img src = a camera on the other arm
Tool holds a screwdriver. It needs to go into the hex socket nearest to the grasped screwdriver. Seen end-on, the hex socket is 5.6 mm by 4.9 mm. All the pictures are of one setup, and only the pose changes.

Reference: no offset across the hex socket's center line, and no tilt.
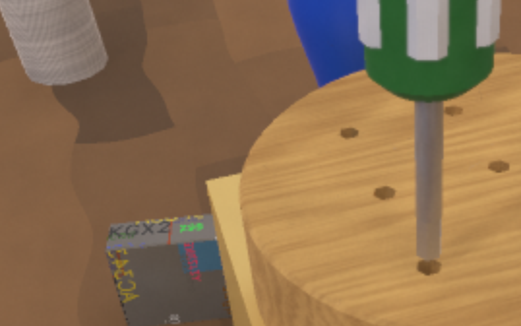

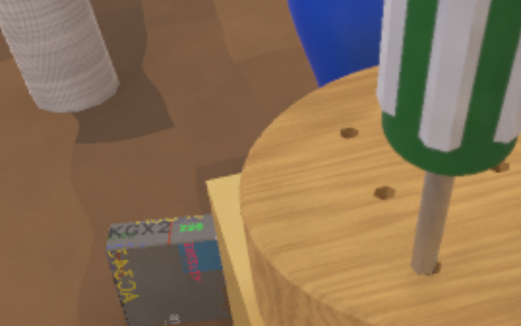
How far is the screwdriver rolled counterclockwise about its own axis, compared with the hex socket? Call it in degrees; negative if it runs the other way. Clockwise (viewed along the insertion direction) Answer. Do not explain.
-12
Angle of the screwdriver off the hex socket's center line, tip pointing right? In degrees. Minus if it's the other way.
-6
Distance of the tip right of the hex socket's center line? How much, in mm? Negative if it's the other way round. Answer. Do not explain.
-1.2
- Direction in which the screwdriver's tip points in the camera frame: [-0.04, 0.58, 0.82]

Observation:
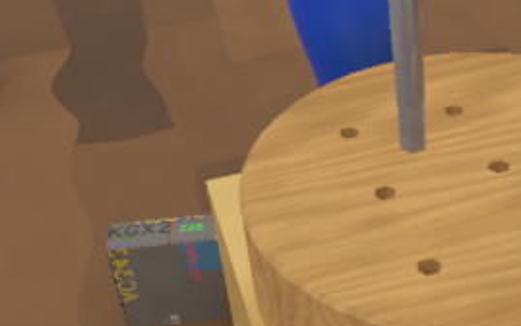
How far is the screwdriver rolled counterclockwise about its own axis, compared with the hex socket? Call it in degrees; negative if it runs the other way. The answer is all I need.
2
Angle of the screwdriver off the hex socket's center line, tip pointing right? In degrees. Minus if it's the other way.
2
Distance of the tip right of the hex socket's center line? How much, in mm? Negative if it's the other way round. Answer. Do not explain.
-2.8
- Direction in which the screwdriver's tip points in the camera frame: [0.10, 0.79, 0.61]

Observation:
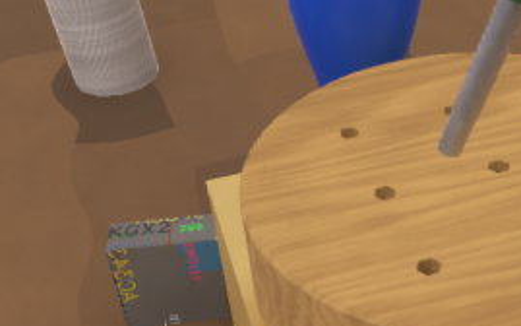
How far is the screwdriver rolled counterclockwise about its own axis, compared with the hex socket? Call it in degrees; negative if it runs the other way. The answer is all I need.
0
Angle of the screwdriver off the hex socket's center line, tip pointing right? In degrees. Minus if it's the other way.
-17
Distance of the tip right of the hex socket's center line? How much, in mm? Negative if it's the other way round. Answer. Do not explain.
3.7
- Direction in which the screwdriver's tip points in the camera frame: [-0.22, 0.62, 0.75]

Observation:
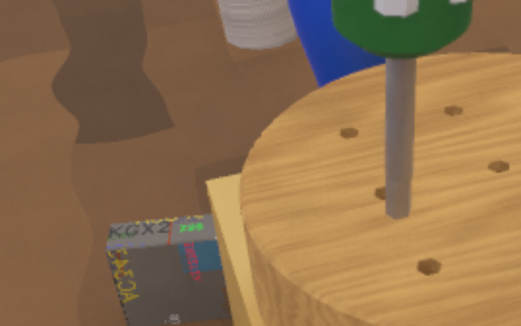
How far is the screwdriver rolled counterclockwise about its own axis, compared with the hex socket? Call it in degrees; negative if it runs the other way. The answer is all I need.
-3
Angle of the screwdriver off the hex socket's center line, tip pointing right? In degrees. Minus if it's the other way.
-2
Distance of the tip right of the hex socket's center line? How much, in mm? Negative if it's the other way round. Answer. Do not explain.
-6.0
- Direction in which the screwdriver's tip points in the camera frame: [0.02, 0.72, 0.70]

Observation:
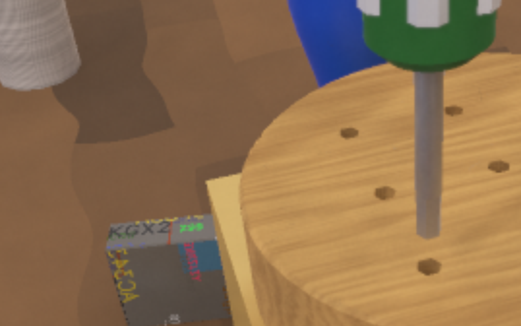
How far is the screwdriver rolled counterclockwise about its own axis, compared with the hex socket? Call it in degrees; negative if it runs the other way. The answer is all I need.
0
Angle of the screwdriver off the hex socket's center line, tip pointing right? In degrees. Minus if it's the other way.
0
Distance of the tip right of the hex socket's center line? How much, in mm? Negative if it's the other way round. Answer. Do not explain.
-0.1
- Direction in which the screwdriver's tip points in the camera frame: [0.05, 0.79, 0.62]

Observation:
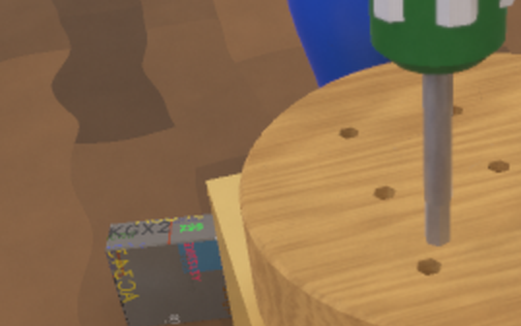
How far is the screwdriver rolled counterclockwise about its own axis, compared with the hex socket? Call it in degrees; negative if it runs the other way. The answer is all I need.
16
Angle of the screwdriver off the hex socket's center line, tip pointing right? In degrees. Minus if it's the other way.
0
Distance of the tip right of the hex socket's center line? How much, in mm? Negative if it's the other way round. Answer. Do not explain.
1.7
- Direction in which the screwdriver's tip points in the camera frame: [0.06, 0.79, 0.61]

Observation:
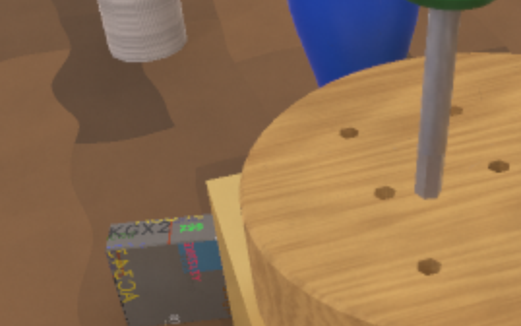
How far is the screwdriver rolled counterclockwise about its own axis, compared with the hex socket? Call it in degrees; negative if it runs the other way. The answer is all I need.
-9
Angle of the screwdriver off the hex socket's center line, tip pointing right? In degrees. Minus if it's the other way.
-4
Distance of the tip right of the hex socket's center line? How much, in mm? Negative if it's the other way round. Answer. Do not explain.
-0.2
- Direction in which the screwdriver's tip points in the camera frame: [-0.02, 0.79, 0.61]
